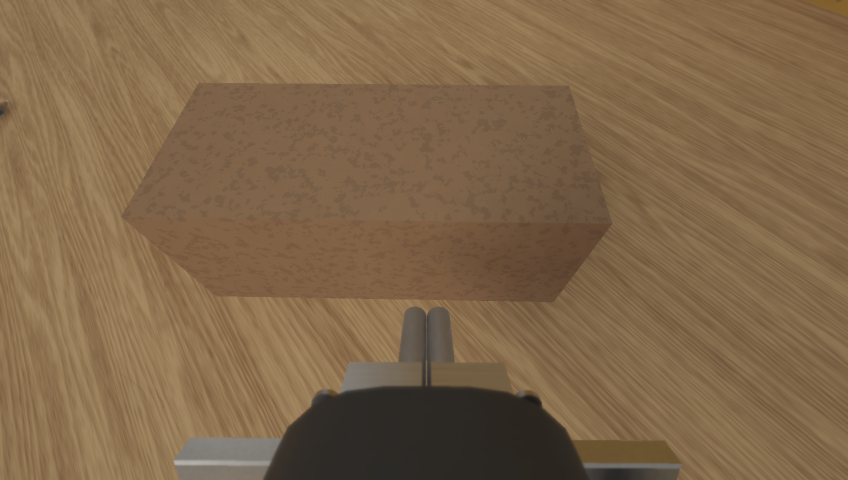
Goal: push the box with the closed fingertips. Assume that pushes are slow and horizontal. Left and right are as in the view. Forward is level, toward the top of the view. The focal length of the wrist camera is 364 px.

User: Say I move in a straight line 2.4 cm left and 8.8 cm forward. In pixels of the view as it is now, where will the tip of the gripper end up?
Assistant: (374, 145)

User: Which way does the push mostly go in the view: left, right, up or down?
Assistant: up

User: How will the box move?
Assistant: It slides along with almost no turn.
